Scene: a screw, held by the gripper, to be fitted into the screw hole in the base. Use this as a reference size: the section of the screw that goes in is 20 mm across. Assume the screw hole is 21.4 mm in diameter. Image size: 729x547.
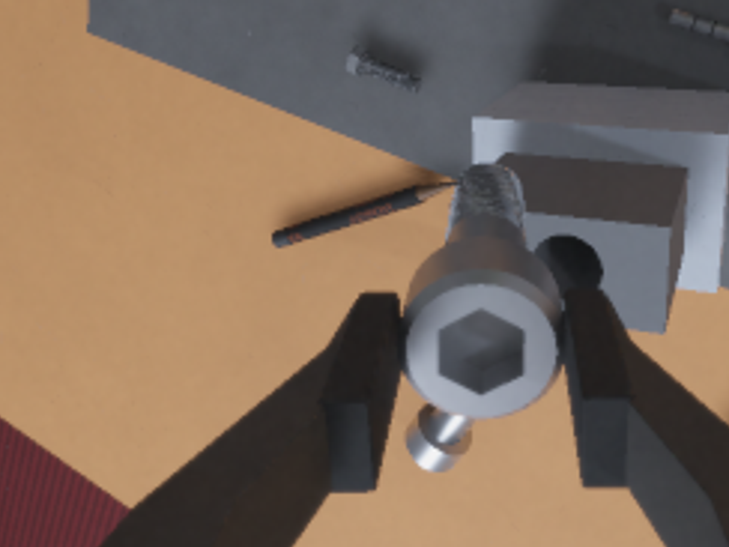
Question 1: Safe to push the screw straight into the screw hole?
Not yet. Tilt the screw's back end 18° left, pivoting on its leading end. Shift the screw 22.3 mm right and 22.0 mm down in the image. Then guide it straight in.
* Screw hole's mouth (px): (566,268)
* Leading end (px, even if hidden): (488,193)
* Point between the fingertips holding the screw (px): (482,328)
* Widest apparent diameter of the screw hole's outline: 75 px
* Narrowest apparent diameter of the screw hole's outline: 64 px
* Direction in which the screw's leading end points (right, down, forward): [0.00, -0.29, 0.96]
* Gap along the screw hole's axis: 4.6 mm
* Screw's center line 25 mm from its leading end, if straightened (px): (455,227)
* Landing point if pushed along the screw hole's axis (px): (493,188)
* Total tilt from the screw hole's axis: 18°
